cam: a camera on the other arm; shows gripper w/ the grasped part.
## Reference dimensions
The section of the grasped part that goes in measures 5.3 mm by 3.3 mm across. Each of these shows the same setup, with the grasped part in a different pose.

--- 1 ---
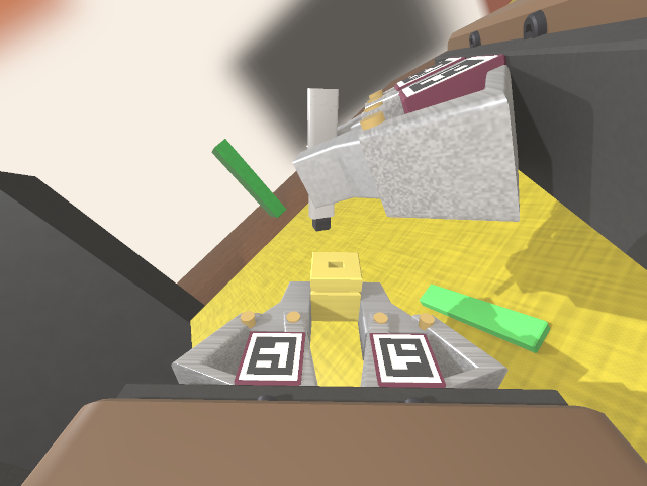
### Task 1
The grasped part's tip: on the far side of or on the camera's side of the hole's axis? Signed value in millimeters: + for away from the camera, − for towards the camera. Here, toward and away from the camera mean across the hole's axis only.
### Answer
0

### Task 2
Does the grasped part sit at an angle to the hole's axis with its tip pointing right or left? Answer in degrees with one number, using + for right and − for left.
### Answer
-1

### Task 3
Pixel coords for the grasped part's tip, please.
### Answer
(321, 228)

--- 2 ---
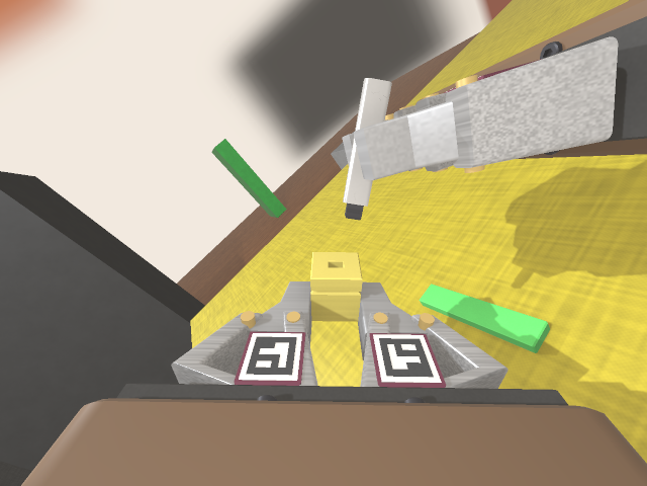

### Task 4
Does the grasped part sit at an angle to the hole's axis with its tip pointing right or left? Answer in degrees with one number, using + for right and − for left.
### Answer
-7

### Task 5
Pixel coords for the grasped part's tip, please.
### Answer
(352, 218)

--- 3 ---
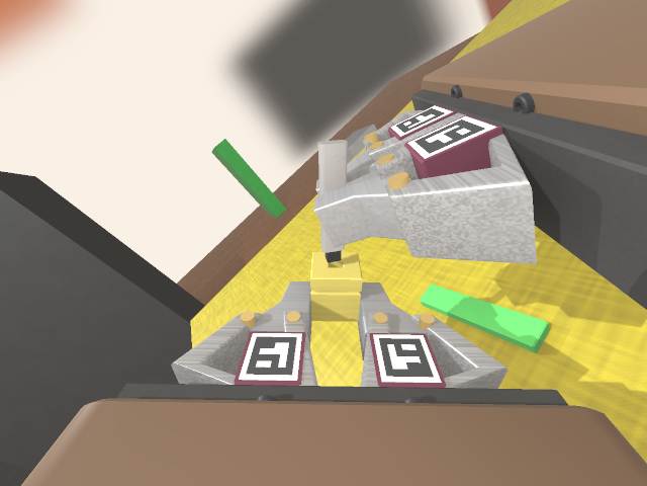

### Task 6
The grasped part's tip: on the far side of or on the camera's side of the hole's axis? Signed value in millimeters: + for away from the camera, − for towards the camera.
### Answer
-1

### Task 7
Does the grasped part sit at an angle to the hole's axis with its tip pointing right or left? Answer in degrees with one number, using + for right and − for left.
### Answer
+1

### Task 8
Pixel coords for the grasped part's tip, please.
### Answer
(333, 259)

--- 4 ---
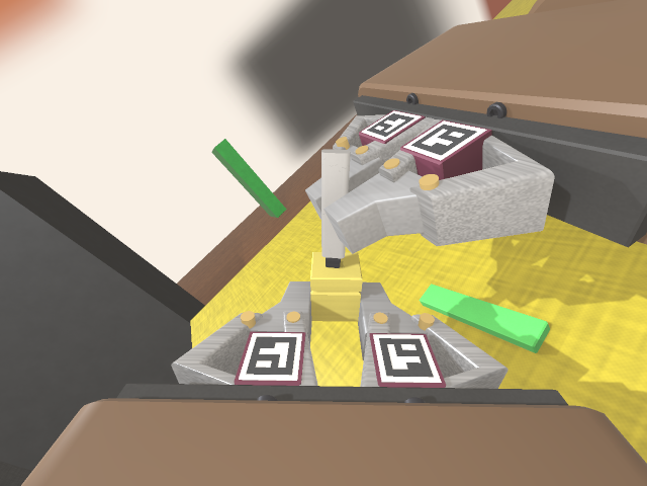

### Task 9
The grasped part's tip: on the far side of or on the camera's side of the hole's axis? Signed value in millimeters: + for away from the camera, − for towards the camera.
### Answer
-1

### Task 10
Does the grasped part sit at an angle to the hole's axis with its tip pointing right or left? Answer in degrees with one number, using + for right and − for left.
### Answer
0

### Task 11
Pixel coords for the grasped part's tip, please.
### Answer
(333, 265)

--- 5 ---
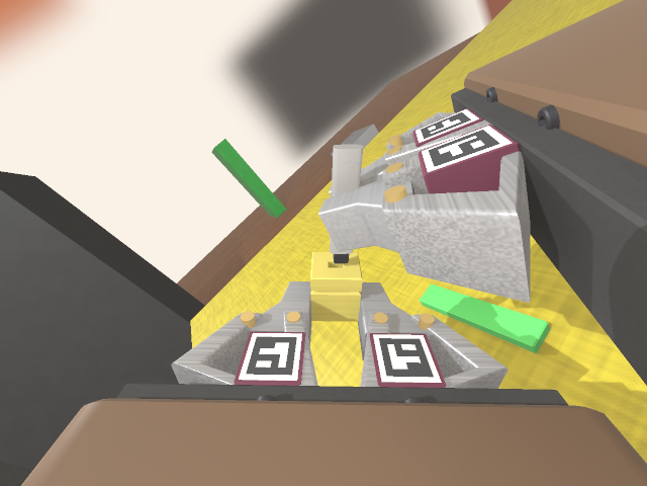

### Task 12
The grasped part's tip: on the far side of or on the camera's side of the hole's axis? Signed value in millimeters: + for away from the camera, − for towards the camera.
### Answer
0

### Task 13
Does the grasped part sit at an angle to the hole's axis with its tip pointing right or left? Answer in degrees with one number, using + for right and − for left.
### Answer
-1

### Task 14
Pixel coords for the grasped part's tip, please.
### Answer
(340, 261)

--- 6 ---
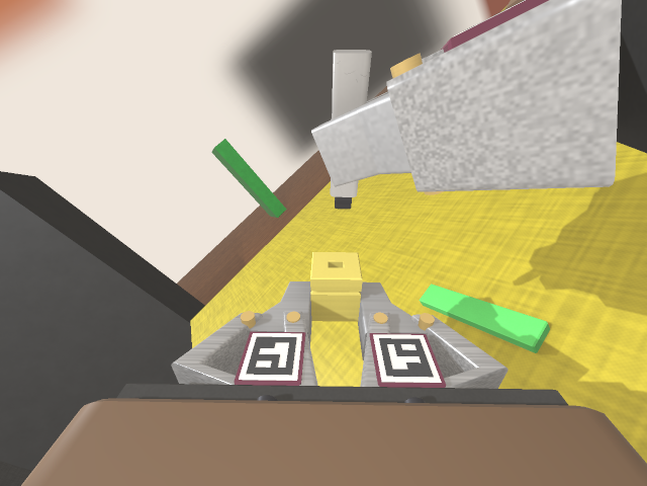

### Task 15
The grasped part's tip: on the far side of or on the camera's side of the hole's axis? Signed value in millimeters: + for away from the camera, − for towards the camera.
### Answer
0

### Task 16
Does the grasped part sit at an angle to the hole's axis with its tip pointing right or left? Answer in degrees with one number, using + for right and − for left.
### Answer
-1

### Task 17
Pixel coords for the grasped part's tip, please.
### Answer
(342, 206)

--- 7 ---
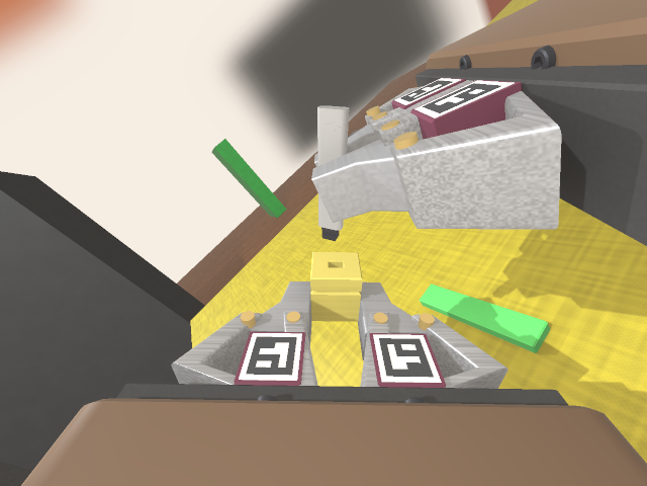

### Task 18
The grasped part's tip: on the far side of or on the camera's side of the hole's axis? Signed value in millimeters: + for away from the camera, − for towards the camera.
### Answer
0

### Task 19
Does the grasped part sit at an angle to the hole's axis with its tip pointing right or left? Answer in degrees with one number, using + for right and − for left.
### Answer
0

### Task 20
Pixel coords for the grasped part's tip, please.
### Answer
(330, 237)

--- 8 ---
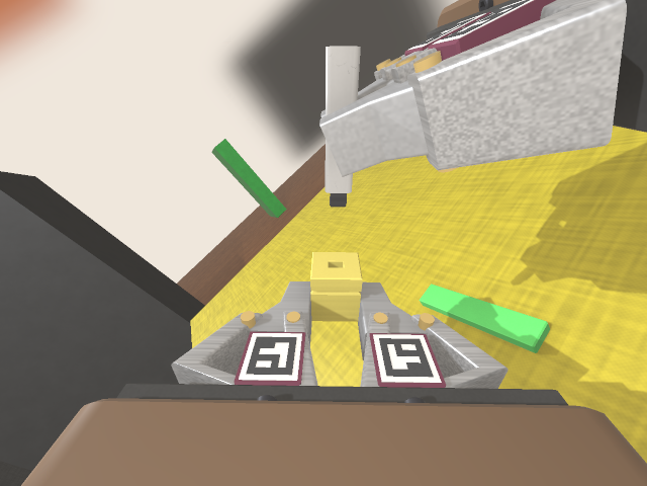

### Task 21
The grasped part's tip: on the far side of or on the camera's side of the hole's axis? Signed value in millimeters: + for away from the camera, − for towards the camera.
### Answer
0

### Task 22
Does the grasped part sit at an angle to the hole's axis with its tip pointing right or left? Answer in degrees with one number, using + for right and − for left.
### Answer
0

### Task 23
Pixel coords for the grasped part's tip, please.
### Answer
(337, 205)
